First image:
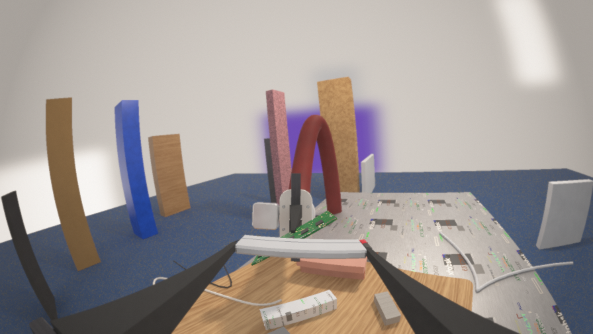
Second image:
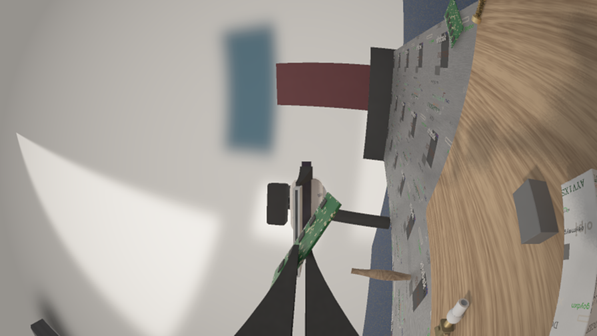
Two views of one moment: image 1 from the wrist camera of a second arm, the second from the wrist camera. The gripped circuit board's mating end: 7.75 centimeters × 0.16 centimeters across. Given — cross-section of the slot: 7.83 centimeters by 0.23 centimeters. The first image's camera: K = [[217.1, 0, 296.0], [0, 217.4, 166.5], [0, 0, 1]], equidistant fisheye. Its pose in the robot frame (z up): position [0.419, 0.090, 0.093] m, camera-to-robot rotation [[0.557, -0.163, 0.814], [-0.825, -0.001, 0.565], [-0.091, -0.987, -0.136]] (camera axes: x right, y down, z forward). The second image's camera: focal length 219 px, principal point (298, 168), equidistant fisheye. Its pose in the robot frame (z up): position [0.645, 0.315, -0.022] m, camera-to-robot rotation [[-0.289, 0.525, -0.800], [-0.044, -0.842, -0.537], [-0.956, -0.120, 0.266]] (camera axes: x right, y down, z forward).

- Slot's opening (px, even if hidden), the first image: (301, 242)
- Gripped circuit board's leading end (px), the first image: (293, 243)
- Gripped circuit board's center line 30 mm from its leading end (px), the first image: (294, 235)
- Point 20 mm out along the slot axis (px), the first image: (301, 234)
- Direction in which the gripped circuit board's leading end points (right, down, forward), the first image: [-0.02, -0.10, -0.99]
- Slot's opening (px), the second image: (296, 235)
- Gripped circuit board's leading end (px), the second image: (301, 233)
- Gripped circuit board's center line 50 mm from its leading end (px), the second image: (300, 258)
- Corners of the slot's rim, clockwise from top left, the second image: (295, 191), (297, 191), (297, 274), (295, 274)
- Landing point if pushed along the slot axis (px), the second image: (302, 229)
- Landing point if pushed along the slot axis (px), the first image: (292, 249)
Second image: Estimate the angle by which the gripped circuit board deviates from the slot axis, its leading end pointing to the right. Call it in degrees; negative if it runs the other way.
-3.8
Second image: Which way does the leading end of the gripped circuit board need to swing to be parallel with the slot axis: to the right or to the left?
Right
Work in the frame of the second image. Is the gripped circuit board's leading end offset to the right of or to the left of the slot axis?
Right
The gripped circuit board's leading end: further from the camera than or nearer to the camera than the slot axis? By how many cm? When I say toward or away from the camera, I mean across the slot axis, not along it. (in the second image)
Nearer, 0.7 cm
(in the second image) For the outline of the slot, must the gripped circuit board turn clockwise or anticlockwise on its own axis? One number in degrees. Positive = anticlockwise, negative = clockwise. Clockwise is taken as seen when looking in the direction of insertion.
+32.3
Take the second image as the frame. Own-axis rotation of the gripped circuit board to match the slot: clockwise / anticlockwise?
Anticlockwise
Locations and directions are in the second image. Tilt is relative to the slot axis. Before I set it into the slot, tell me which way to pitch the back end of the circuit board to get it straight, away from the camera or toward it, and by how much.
Away from the camera by 2.0°
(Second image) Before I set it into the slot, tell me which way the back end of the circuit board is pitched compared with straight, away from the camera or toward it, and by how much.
Toward the camera by 2.0°
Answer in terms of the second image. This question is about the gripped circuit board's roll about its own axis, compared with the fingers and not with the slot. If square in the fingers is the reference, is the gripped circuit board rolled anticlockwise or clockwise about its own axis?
Clockwise
